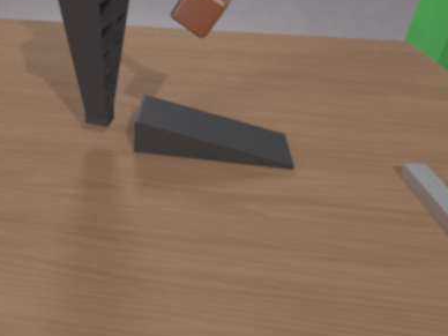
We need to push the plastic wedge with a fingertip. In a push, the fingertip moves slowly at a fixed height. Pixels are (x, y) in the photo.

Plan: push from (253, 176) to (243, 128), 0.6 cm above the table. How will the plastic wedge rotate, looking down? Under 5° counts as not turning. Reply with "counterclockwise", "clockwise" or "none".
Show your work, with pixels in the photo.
In the photo, it goes mostly up.
The center of mass is at (193, 132).
The push's line passes right of the center of mass.
Pushing up, right of the center of mass, turns it counterclockwise.
Answer: counterclockwise
